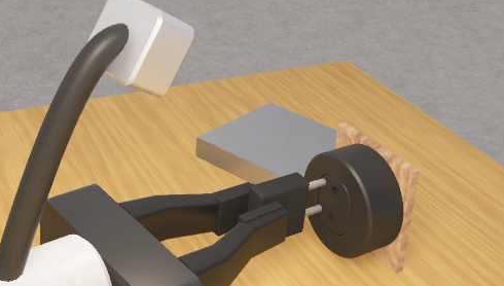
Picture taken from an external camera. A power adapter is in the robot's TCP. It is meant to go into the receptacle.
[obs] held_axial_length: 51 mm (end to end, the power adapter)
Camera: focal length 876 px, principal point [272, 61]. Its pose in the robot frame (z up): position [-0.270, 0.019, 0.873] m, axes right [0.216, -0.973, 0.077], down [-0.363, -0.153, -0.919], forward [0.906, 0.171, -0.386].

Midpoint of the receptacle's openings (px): [332, 204]
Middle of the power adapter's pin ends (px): [322, 194]
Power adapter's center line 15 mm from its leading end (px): [302, 201]
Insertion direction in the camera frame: [0.82, -0.17, 0.56]
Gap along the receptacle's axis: 0.0013 m
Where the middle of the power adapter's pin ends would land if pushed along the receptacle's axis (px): [324, 194]

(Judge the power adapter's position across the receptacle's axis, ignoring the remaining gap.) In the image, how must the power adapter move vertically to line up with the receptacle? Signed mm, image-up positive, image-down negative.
-7.4 mm

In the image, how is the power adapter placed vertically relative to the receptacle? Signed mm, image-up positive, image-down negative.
+7.4 mm

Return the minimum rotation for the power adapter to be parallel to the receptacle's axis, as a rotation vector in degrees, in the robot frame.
[0, 0, 0]

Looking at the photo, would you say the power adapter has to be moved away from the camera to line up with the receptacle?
No

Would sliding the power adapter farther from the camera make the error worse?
Yes

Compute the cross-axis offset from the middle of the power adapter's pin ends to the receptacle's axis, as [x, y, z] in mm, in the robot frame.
[-6.0, -6.6, -2.3]

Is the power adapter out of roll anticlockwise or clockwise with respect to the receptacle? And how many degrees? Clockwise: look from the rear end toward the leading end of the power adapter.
Clockwise, 2 deg
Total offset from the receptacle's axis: 0.0092 m
